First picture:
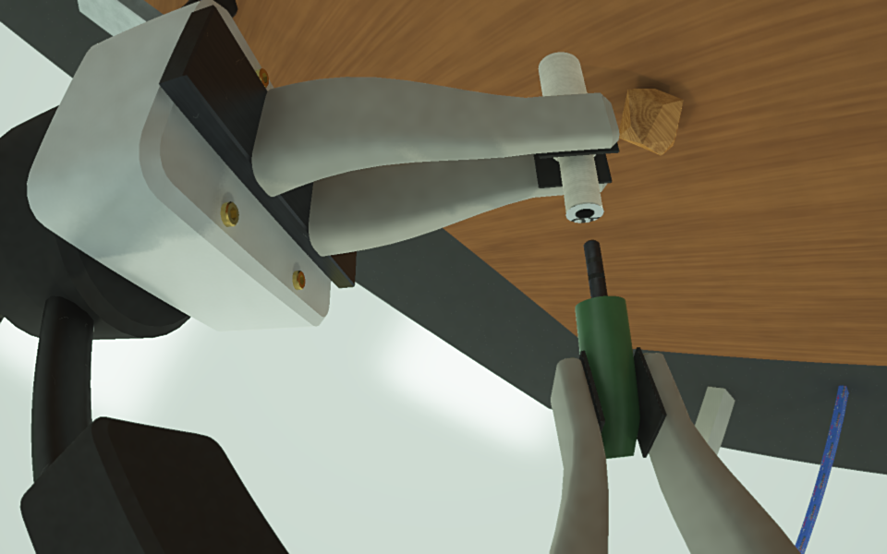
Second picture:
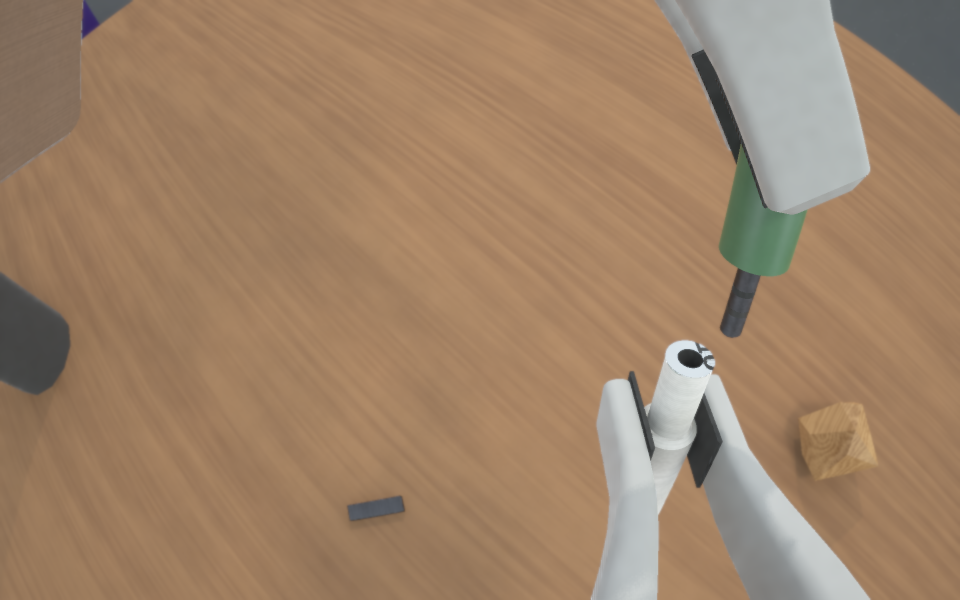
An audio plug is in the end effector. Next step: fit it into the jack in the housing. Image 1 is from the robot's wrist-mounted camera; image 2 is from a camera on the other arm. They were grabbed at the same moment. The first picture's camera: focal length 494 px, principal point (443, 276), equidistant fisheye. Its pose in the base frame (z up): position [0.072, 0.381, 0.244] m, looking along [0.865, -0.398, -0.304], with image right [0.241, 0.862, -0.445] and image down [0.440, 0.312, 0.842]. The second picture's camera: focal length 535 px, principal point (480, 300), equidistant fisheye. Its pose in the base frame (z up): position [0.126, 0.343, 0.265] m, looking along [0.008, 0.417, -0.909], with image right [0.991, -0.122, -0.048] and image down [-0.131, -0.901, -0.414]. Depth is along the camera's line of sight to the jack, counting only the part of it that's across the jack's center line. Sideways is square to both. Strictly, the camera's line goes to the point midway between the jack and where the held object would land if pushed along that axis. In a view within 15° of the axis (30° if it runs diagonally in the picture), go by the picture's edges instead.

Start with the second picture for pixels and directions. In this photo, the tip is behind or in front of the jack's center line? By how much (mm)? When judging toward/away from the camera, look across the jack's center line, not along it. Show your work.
The second picture: tip at (729, 332), jack at (690, 358)
The first picture: tip at (591, 242), jack at (584, 213)
Let g be the gap along the axis, d the offset away from the second picture's camera, and s the offset to the right in the second picture
s ≈ 4.4 mm
In the second picture it looks 5.6 mm out along the axis: 0.74 g + 0.67 d - 0.02 s = 5.6
In the first picture it looks 0.5 mm across the axis (right is positive): 0.75 d - 0.66 s = 0.5
Solving: g = 3.6 mm, d = 4.5 mm
Answer: 4.5 mm behind

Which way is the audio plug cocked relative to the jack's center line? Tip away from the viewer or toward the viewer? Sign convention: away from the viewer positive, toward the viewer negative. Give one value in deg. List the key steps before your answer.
If it were straight, the audio plug would be seen about 52° from end-on
It's seen about 53° from end-on
Its tail end leans 53 - 52 = 1° away from the viewer, so its tip points toward the viewer
Answer: -1

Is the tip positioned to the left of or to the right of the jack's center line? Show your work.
Tip at (729, 332), jack at (690, 358)
Gap along the axis ≈ 3.6 mm
Pushed straight in, it lands at (723, 349)
Its miss has a component of 28.2 px to the right
Scale that way ≈ 6.4 px/mm
Offset = 28.2 / 6.4 = 4.4 mm
Answer: Right

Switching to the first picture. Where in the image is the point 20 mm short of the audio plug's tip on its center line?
(604, 333)

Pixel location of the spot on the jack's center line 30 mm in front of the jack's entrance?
(601, 359)

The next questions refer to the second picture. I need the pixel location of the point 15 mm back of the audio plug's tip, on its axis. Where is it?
(756, 247)

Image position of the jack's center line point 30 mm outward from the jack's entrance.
(741, 176)

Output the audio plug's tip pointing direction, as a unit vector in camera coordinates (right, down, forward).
[0.03, 0.79, 0.61]

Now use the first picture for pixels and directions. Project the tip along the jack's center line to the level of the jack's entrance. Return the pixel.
(589, 227)
